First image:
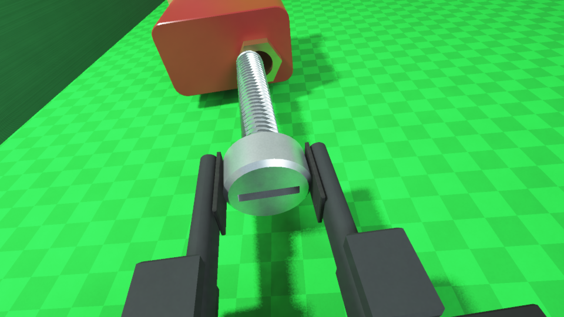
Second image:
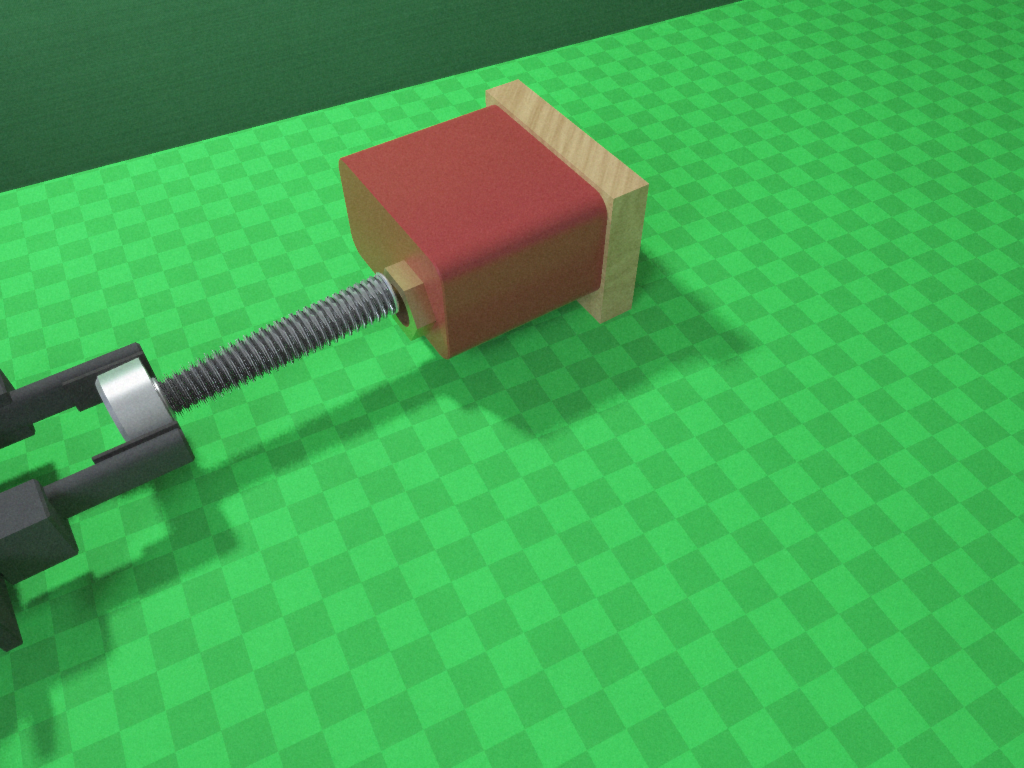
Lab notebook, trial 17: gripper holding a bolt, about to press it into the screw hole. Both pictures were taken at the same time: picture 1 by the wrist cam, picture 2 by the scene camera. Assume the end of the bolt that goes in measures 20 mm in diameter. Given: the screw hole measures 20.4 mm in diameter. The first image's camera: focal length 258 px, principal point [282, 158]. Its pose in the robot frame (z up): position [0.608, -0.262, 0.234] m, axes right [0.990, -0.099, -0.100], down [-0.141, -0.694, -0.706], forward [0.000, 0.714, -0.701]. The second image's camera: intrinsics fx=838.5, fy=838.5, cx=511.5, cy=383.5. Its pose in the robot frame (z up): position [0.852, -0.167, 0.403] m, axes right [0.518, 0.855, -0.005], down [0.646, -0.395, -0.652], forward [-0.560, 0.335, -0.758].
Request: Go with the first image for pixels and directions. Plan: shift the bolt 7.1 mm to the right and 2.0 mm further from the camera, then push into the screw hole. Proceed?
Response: No. Swing the bolt's back end 2 degrees nearer to the camera, pivoting on its tip. Then make that move, and push it straight in.
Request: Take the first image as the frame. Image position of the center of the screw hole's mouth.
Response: [259, 64]
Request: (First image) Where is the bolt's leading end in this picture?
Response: [249, 63]
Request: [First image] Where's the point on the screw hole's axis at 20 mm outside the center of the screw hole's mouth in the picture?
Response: [261, 76]
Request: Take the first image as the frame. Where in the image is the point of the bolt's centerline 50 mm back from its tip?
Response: [255, 100]
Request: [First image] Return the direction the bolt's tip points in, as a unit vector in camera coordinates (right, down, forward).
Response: [-0.16, -0.71, 0.68]
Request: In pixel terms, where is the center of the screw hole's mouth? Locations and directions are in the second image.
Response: [398, 305]
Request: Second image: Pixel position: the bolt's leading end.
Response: [388, 292]
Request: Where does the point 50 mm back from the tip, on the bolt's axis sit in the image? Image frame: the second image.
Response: [283, 342]
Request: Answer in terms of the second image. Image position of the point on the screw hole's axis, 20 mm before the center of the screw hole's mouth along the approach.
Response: [356, 323]
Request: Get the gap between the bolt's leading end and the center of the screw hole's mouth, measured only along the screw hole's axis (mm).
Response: 0.6 mm
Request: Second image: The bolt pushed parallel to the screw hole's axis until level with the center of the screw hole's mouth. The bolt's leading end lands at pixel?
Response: [390, 291]
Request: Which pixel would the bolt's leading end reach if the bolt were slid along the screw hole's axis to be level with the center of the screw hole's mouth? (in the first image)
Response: [249, 62]
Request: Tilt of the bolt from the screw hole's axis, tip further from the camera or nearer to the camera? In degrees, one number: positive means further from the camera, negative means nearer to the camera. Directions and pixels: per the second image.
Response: 0
